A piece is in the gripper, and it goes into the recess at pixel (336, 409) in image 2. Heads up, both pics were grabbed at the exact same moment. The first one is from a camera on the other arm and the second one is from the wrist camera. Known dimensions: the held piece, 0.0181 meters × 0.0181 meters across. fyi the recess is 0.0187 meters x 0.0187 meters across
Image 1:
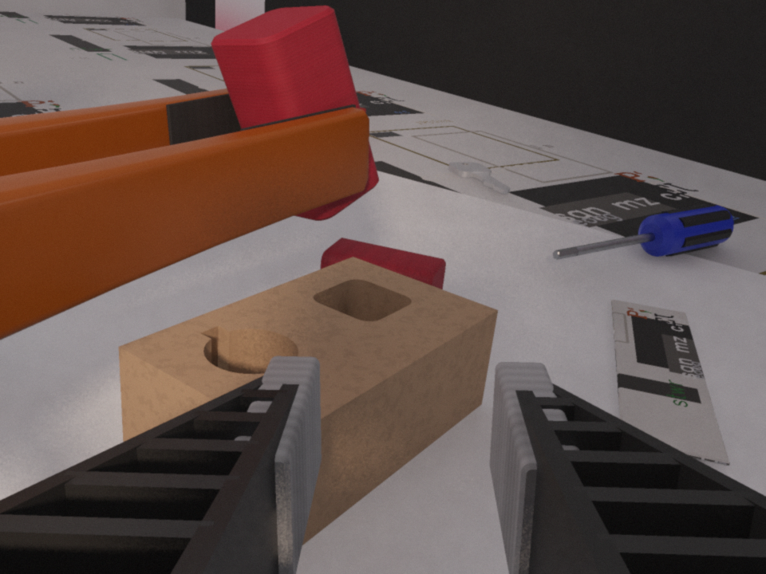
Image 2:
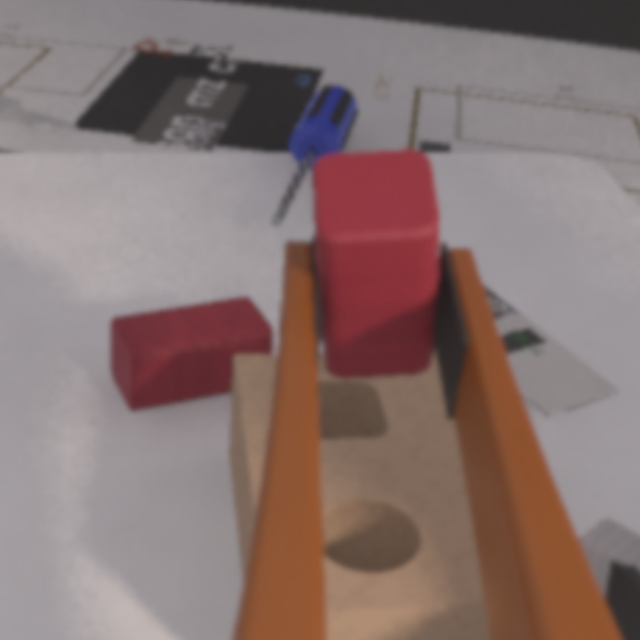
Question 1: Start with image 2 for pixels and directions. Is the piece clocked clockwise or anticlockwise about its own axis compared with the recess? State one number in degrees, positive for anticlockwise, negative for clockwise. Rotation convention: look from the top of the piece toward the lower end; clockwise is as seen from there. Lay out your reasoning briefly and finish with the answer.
Across its lower end, its midline runs from (327, 338) to (425, 333)
Matched to the recess, that would run from (327, 342) to (424, 329)
So it's rolled about 6° clockwise
So: -6
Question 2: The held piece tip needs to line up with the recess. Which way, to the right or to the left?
Left
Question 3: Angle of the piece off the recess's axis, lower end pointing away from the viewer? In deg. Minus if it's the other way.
21
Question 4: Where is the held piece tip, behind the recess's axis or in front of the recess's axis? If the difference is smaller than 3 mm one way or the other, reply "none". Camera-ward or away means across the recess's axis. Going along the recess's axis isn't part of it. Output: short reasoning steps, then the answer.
Image 2: lower end at (376, 336), recess at (336, 409)
Image 1: lower end at (325, 196), recess at (362, 299)
Let g be the gap along the axis, d the offset away from image 2's camera, and s the offset to the right in image 2
s ≈ 5.5 mm
In image 2 it looks 13.0 mm out along the axis: 0.81 g + 0.59 d - 0.01 s = 13.0
In image 1 it looks -9.4 mm across the axis (right is positive): 0.76 d + 0.65 s = -9.4
Solving: g = 28.6 mm, d = -17.1 mm
So: In front
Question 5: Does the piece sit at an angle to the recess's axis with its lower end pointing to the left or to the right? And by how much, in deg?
Right, 5°
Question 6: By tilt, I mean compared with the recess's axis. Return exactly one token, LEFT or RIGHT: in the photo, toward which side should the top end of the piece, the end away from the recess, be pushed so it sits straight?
RIGHT
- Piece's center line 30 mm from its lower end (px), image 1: (279, 48)
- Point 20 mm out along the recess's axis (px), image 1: (370, 218)
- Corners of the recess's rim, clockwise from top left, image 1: (306, 297), (356, 276), (418, 300), (370, 324)
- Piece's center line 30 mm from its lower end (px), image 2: (374, 212)
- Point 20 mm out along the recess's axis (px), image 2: (346, 322)
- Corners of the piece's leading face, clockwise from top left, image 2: (325, 300), (421, 295), (430, 373), (328, 379)
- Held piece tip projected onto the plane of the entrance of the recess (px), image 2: (357, 468)
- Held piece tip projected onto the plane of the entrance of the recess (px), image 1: (316, 324)
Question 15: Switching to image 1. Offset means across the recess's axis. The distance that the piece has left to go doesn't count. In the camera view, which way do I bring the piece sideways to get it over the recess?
To the right
